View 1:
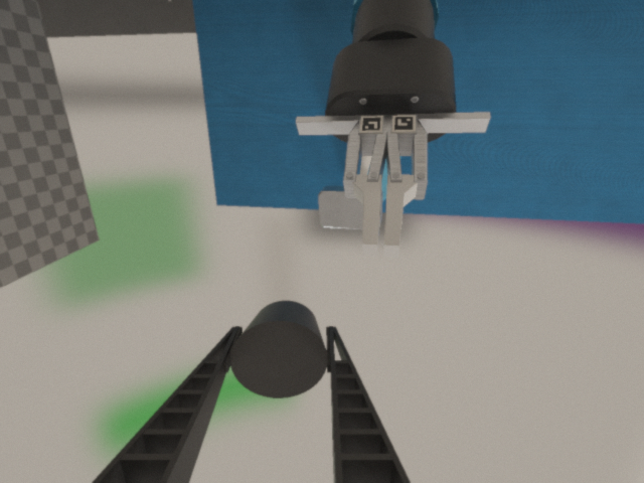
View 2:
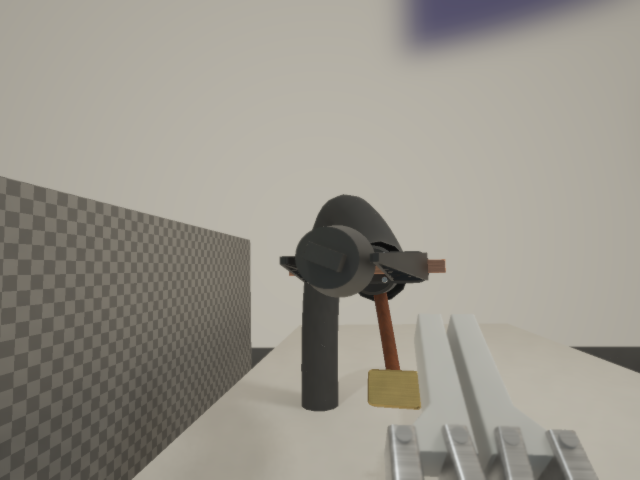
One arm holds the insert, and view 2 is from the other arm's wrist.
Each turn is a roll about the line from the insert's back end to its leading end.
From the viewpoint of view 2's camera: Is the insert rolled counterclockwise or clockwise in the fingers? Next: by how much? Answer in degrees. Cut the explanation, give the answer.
21° clockwise
